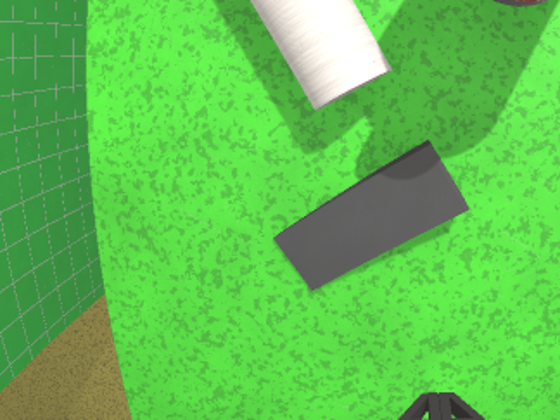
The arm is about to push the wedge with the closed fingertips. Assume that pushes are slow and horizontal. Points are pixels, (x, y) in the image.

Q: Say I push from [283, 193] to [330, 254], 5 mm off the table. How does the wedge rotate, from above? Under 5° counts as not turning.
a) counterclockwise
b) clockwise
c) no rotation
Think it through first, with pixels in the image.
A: In the image, it goes mostly down.
The center of mass is at [386, 208].
The push's line passes left of the center of mass.
Pushing down, left of the center of mass, turns it counterclockwise.
Answer: a
